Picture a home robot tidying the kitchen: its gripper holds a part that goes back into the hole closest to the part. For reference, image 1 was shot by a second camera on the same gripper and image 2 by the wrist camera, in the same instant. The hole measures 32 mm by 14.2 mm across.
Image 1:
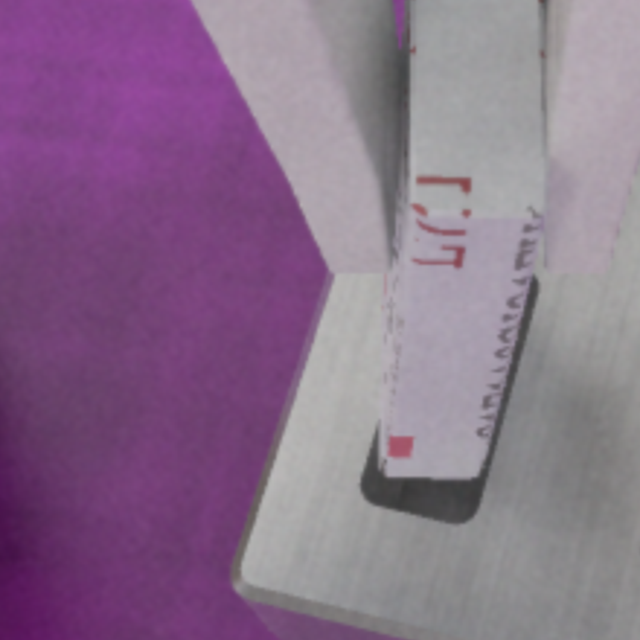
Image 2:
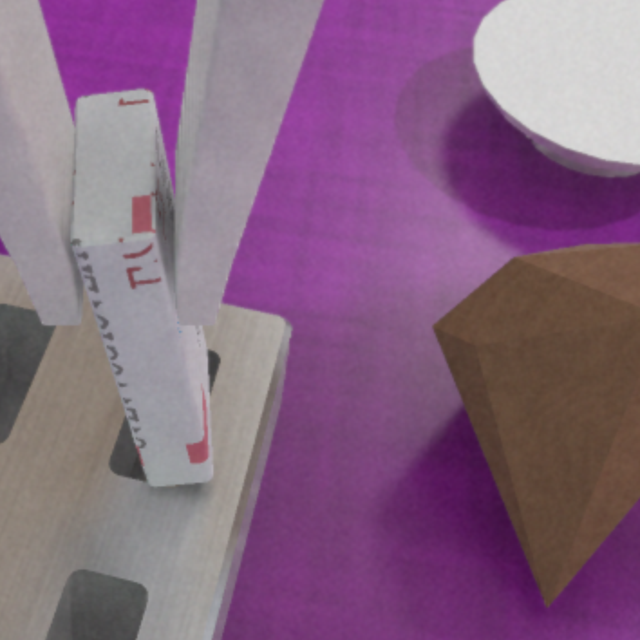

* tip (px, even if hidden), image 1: (431, 356)
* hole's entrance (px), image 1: (451, 383)
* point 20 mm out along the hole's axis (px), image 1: (433, 325)
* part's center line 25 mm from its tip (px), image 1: (445, 267)
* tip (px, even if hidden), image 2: (178, 413)
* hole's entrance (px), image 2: (166, 409)
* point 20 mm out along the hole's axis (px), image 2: (168, 343)
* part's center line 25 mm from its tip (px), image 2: (158, 335)
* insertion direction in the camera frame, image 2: [-0.04, 0.69, 0.73]
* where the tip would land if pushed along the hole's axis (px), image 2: (178, 421)
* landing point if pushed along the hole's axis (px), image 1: (433, 363)
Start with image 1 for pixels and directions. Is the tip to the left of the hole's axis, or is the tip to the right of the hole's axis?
left
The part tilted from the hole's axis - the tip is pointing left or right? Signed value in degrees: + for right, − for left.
-10
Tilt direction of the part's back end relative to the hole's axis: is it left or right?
right
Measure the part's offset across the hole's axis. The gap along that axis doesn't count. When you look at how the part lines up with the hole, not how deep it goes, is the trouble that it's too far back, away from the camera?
Yes
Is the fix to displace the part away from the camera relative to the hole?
No
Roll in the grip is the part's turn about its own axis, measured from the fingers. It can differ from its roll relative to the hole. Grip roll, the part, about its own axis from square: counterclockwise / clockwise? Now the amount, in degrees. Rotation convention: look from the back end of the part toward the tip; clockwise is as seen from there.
2° counterclockwise
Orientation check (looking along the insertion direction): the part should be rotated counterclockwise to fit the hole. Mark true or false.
False
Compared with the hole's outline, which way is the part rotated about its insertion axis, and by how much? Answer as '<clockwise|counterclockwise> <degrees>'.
counterclockwise 16
